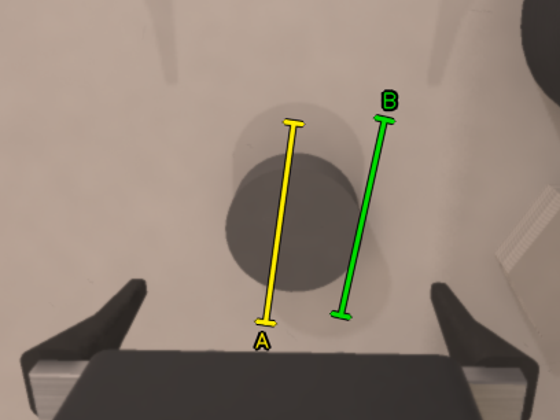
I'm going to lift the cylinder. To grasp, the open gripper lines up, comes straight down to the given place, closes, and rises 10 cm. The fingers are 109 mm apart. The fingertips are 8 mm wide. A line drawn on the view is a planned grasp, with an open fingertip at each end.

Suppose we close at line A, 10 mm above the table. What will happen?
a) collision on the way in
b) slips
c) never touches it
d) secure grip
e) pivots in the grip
d
